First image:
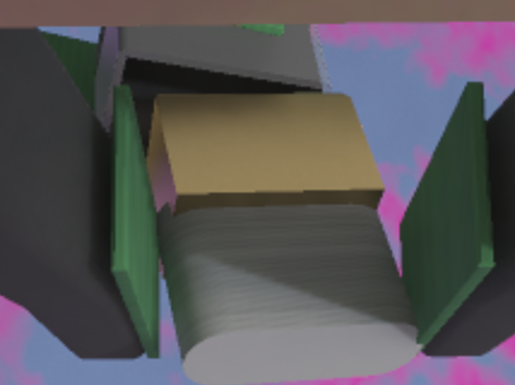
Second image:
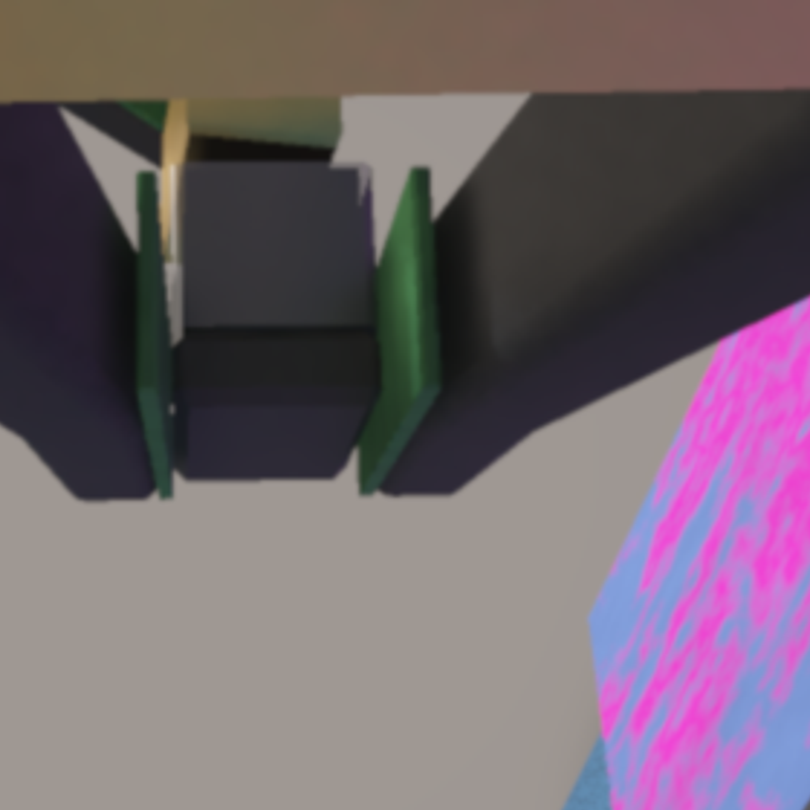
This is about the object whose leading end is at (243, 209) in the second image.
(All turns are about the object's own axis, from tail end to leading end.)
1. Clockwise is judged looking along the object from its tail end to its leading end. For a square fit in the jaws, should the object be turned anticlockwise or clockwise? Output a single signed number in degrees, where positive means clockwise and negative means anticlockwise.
-10
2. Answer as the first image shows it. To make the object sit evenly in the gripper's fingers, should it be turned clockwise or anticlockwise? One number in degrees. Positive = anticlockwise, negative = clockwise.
10
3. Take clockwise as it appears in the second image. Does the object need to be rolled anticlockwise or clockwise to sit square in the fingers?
Clockwise
